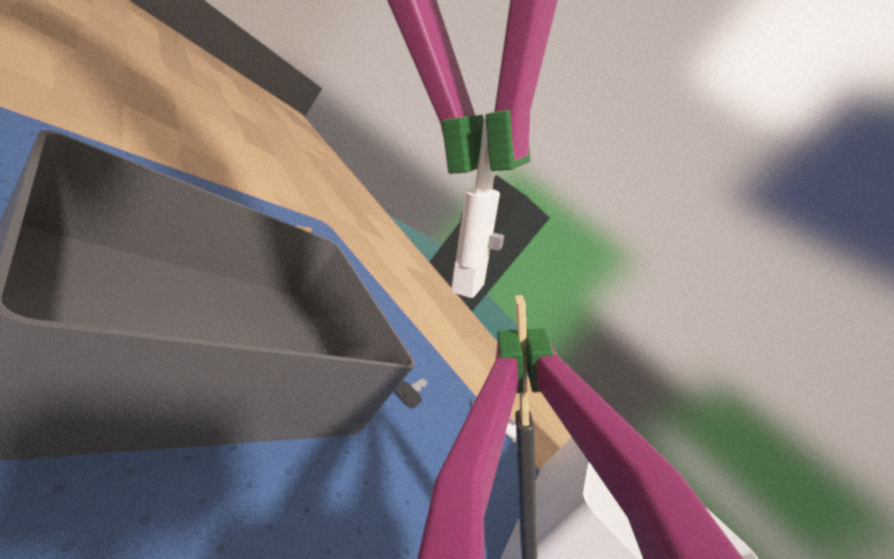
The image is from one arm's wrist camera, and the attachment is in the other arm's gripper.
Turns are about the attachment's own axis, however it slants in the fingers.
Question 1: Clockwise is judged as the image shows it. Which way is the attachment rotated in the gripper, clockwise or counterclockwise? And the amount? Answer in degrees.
counterclockwise, 10°

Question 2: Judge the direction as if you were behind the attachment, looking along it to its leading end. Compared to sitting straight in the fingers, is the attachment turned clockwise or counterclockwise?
counterclockwise

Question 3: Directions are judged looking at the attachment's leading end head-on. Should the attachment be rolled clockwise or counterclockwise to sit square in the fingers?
counterclockwise
